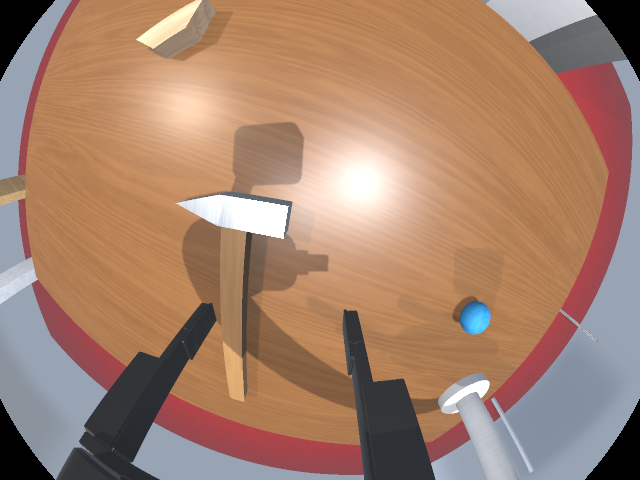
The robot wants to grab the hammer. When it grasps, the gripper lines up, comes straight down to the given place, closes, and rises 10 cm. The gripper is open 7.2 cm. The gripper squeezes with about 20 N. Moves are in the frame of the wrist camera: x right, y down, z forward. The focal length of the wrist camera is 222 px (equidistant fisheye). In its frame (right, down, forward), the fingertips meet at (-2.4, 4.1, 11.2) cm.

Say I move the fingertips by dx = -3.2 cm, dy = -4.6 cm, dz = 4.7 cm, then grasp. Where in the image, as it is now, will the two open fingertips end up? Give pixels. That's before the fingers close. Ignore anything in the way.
(203, 233) and (292, 234)

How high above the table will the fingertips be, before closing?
1.4 cm

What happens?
It's held firmly, and lifts cleanly.

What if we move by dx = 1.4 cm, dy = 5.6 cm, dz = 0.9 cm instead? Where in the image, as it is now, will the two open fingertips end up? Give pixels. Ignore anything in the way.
(250, 385) and (359, 389)

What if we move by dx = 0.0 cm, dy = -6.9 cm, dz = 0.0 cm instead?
(212, 190) and (343, 187)
